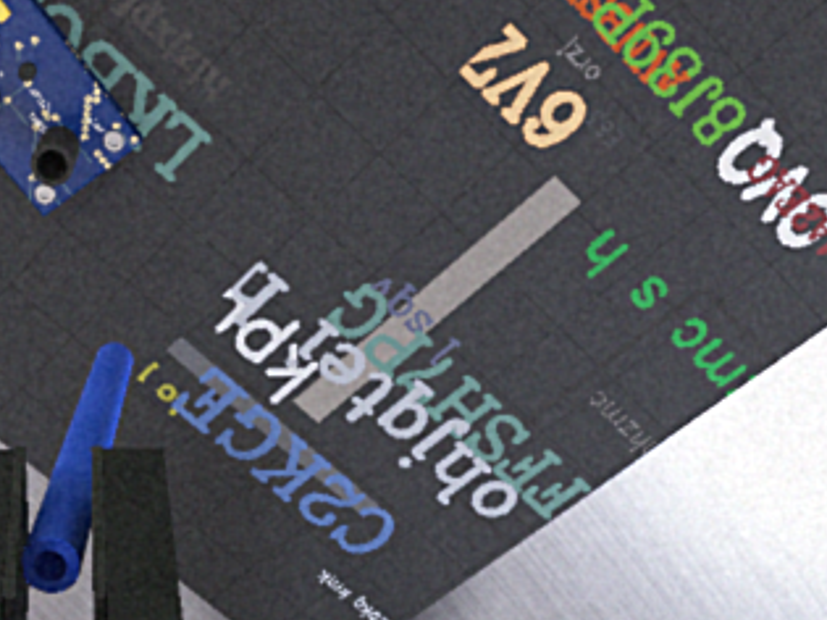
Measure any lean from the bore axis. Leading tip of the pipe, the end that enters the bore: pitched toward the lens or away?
Away
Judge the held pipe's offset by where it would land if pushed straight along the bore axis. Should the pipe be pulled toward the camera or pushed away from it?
pulled
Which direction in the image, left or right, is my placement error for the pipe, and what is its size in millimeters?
Right, 28.5 mm
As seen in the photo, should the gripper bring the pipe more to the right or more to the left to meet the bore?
It should bring it more to the left.
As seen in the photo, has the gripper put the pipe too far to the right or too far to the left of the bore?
It has put it too far to the right.
